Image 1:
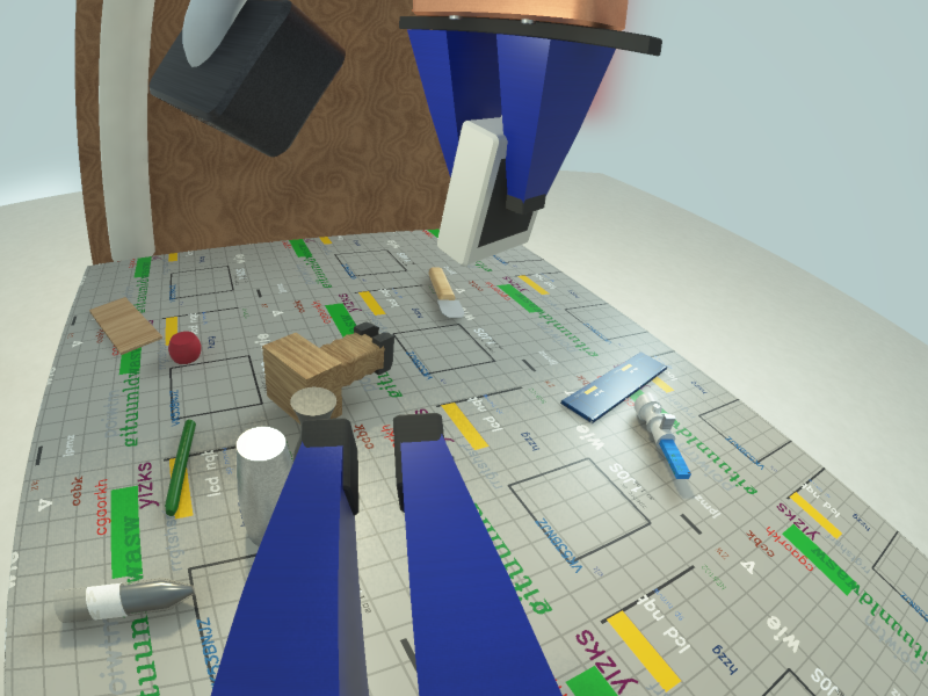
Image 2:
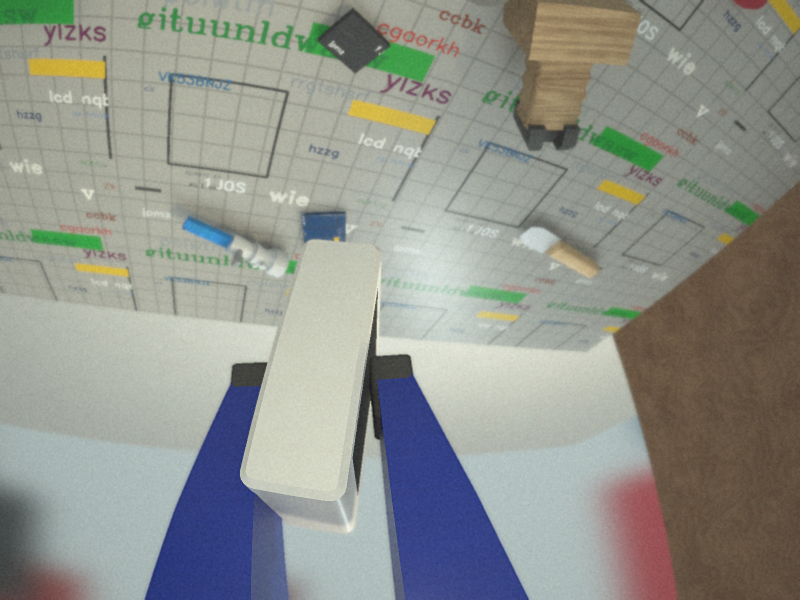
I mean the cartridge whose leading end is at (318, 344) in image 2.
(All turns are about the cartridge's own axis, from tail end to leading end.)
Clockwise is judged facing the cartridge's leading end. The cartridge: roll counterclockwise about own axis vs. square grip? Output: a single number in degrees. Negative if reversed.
-12

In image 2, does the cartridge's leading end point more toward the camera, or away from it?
toward
